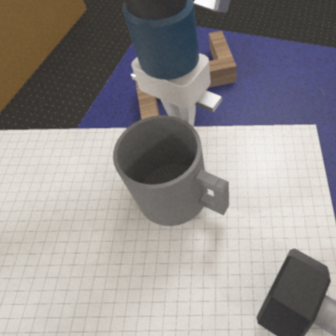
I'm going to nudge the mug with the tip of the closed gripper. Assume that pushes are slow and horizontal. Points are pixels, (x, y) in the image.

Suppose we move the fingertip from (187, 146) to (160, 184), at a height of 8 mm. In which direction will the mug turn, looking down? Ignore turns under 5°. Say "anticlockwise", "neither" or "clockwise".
anticlockwise
